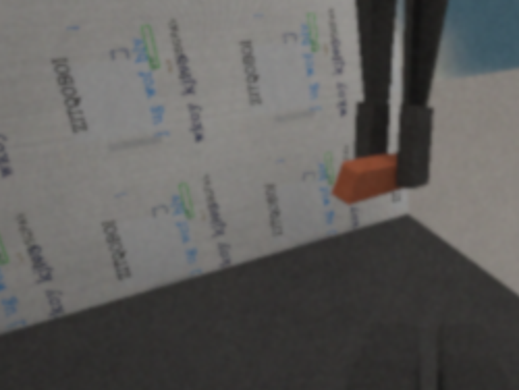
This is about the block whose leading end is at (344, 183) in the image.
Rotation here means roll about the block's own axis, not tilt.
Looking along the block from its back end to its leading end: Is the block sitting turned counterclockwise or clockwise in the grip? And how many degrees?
counterclockwise, 20°
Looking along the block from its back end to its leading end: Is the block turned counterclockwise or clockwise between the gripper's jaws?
counterclockwise
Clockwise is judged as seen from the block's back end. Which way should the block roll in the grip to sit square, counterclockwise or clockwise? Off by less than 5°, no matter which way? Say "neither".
clockwise
